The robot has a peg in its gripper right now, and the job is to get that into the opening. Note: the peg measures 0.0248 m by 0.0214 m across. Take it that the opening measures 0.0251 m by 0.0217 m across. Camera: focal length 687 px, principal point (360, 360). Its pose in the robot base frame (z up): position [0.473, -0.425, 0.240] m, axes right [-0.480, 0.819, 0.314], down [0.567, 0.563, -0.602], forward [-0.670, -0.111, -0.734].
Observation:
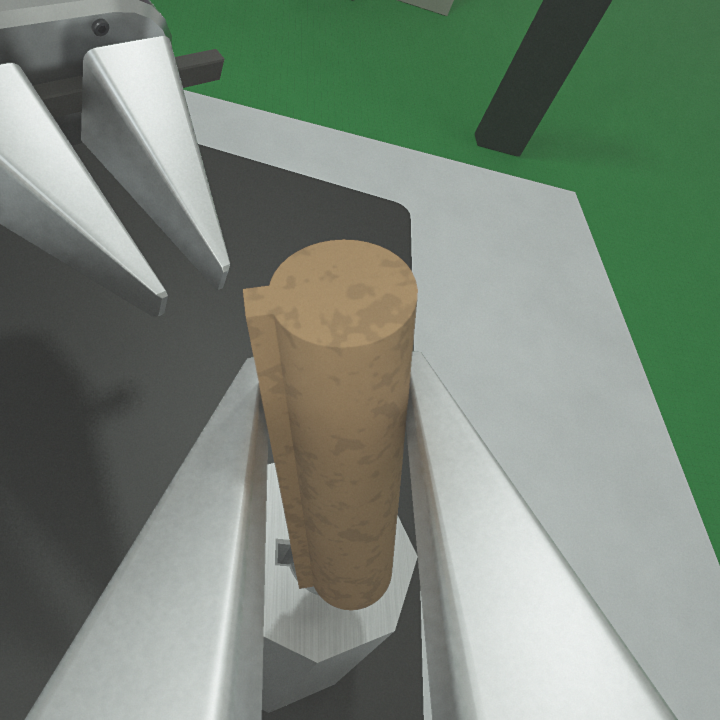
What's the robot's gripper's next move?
Tilt the peg's tail end 18 deg to the right, pivoting on its leading end. Turn it 8 deg clockwise, as seen from its tail end. Shift the peg 2.1 mm to the left and 10.0 mm toward the top of the picture. Then push it straight in.

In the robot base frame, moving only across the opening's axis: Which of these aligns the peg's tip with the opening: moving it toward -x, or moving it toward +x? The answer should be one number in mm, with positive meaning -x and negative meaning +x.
7.6

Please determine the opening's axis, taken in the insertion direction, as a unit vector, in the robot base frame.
[0.00, 0.00, -1.00]

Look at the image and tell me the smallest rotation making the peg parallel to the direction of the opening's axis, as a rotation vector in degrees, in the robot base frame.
[-15, -10, 0]

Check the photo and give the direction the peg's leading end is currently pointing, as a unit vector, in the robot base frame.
[-0.17, 0.27, -0.95]
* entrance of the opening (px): (327, 556)
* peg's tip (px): (351, 569)
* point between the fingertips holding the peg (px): (335, 368)
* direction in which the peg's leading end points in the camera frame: [0.00, 0.62, 0.78]
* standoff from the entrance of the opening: 16.4 mm
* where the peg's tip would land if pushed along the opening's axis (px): (333, 591)
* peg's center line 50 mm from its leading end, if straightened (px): (424, 478)
